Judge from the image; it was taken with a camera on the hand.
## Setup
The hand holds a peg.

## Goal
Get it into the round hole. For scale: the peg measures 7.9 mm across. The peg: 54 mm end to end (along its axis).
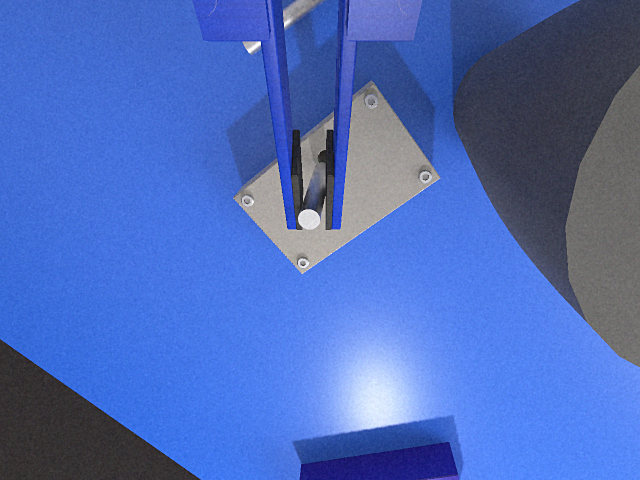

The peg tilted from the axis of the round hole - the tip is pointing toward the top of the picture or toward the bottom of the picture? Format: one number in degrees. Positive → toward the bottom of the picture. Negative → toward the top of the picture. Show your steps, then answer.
Tip at (322, 170)
50 mm back along its center line: (310, 214)
If it were straight, that would be at (314, 205)
The difference has a component of 9.5 px toward the bottom of the picture
At about 2.62 px/mm, that's 9.5 / 2.62 = 3.6 mm
Its rear end leans asin(3.6 / 50) = 4° that way, so its tip points toward the top of the picture
=> -4

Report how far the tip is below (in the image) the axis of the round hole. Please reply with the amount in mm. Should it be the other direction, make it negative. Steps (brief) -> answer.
Tip at (322, 170), round hole at (326, 158)
Gap along the axis ≈ 4.1 mm
Pushed straight in, it lands at (322, 168)
Its miss has a component of 9.9 px toward the bottom of the picture
Scale that way ≈ 2.08 px/mm
Offset = 9.9 / 2.08 = 4.8 mm
=> 4.8

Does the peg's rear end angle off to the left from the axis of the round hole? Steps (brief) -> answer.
Tip at (322, 170)
50 mm back along its center line: (310, 214)
If it were straight, that would be at (314, 205)
The difference has a component of 4.4 px to the left
At about 2.77 px/mm, that's 4.4 / 2.77 = 1.6 mm
Its rear end leans asin(1.6 / 50) = 2° that way, so its tip points to the right
=> Yes

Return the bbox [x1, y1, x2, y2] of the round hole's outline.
[317, 149, 334, 167]

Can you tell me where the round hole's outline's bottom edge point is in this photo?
(326, 167)

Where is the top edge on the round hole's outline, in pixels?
(326, 149)

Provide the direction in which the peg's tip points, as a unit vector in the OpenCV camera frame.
[0.09, -0.47, 0.88]
